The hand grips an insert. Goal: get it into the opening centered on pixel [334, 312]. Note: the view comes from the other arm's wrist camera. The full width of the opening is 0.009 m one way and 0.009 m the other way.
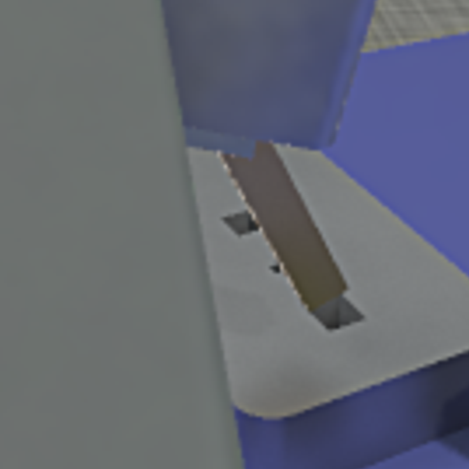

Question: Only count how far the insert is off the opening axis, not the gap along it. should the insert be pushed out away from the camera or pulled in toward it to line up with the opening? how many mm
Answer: pushed out away from the camera, 10 mm
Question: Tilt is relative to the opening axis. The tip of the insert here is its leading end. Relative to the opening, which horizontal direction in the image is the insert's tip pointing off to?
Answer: Right
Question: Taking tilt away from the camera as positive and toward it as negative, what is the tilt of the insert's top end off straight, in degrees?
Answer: -13°
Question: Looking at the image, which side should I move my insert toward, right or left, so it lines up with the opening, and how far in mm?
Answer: Right, 3 mm
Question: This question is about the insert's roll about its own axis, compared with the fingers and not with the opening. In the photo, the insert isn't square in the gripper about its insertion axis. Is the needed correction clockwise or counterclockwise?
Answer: Clockwise
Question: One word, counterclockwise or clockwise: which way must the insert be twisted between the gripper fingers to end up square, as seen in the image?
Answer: clockwise
